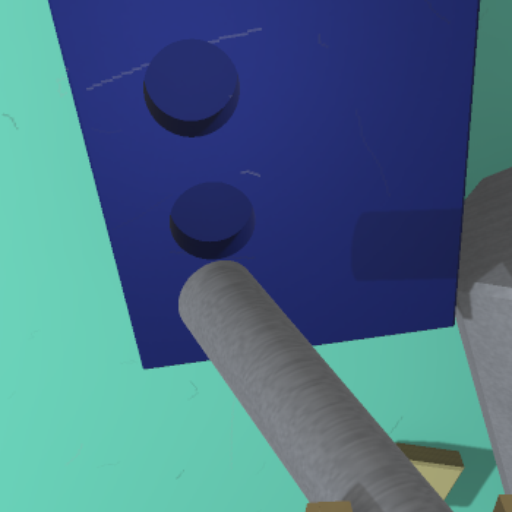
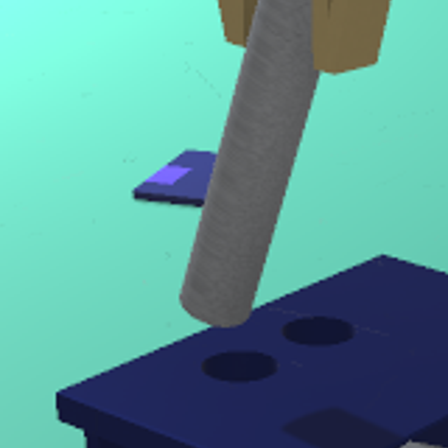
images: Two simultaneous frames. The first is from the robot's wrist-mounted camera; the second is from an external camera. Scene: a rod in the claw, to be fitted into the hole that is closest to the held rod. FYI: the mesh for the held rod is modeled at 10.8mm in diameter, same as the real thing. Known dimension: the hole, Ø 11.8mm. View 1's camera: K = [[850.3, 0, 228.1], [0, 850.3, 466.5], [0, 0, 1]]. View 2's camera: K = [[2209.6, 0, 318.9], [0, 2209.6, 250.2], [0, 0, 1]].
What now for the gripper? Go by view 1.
Tilt the rod's rear end 21° left, pivoting on its tip. Move the rod 5 mm towards the camera. Then slide it straight in.
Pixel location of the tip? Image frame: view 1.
x=216, y=297
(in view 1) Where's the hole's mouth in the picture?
x=212, y=222
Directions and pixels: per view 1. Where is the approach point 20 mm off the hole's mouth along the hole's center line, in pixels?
x=220, y=307
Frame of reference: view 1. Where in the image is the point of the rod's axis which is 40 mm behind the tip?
x=372, y=500
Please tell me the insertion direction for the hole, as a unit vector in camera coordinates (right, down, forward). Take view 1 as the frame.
[-0.06, -0.72, 0.70]
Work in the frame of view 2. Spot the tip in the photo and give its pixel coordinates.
x=215, y=303
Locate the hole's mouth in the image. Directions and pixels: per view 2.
x=240, y=366
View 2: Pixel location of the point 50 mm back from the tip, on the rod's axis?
x=295, y=16
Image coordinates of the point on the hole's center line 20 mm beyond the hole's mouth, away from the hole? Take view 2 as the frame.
x=238, y=241
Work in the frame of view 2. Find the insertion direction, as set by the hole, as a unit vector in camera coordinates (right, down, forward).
[0.00, 0.94, 0.35]
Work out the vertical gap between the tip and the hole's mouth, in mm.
11 mm
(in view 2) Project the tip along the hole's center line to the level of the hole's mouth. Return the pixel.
x=216, y=374
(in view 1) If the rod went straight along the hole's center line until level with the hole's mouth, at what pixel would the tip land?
x=212, y=251
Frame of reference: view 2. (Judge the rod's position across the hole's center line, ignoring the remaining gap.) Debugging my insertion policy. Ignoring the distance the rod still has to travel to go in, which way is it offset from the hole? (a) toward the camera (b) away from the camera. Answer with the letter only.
a
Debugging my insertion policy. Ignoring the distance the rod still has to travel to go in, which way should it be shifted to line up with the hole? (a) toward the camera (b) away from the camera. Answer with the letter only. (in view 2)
b
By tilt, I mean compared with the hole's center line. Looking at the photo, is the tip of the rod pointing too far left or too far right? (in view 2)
It's pointing too far left.
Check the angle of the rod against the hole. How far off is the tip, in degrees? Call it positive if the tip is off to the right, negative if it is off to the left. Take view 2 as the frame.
-13°
